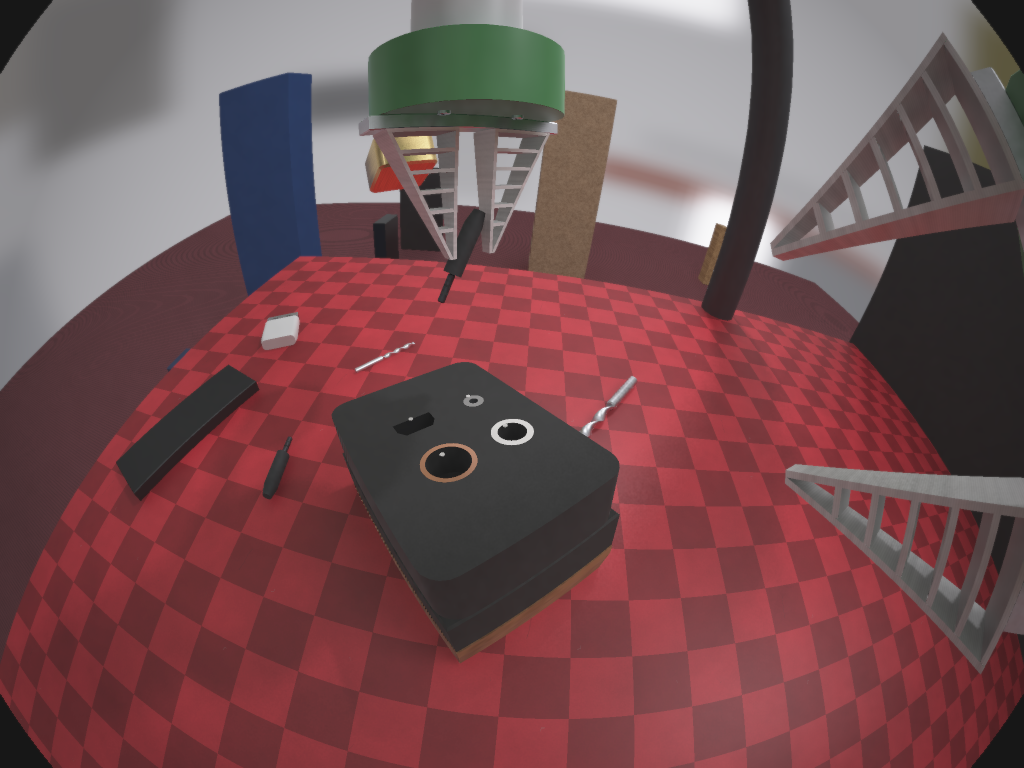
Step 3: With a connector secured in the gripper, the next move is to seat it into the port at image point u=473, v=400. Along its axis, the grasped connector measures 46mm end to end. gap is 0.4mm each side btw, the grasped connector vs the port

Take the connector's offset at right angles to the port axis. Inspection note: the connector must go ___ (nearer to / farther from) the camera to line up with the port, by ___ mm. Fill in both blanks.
Nearer to, 19 mm

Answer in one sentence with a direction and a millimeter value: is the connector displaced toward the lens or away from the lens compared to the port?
It is displaced 19 mm away from the lens.

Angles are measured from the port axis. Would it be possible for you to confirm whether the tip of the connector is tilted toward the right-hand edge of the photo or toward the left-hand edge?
It is tilted toward the left-hand edge.

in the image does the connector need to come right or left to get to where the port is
right

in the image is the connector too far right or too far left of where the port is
too far left

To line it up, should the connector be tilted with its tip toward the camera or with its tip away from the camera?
Tilt it 12° with its tip away from the camera.
